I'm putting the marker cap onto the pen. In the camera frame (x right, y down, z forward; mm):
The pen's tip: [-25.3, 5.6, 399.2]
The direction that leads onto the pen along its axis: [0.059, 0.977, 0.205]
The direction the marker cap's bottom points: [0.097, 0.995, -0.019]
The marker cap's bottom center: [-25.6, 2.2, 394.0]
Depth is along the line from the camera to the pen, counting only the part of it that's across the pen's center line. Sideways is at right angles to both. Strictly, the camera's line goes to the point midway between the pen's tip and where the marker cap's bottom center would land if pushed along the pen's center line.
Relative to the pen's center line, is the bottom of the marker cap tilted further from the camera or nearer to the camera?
nearer
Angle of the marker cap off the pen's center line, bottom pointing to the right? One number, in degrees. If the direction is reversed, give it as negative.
1.2
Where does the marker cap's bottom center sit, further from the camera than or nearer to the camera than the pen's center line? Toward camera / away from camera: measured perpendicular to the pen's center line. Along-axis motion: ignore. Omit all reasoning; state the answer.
nearer
